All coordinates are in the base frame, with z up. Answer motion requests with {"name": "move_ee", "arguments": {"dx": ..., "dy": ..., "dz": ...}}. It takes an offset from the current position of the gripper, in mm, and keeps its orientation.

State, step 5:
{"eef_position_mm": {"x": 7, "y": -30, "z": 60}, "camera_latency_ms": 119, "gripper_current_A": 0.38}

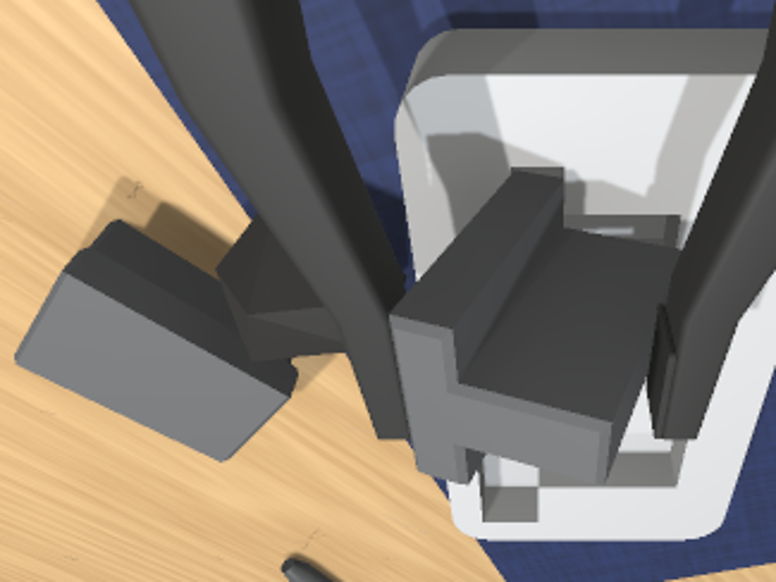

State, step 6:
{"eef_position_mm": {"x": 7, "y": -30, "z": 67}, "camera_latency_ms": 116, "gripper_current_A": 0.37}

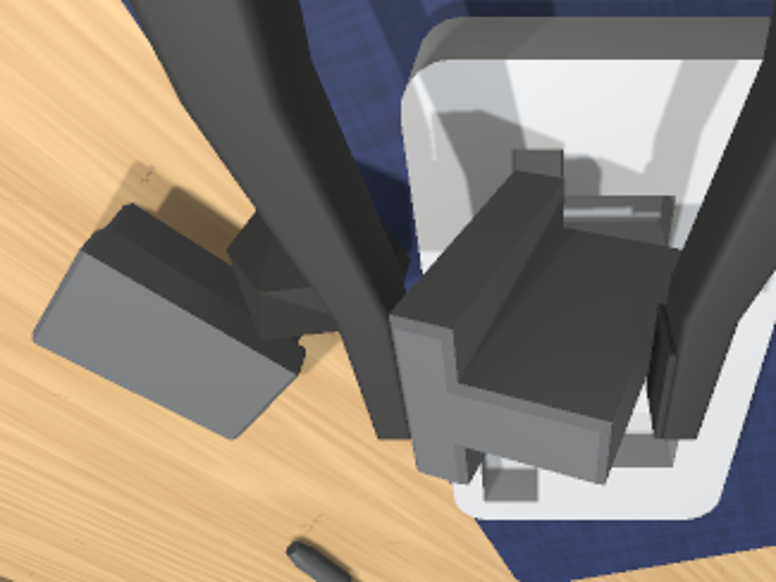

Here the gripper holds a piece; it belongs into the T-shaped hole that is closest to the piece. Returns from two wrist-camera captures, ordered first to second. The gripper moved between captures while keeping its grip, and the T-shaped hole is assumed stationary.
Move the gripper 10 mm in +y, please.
{"name": "move_ee", "arguments": {"dx": 0, "dy": 10, "dz": 0}}
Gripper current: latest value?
0.37 A
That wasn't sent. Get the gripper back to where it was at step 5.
{"name": "move_ee", "arguments": {"dx": 0, "dy": 0, "dz": -7}}
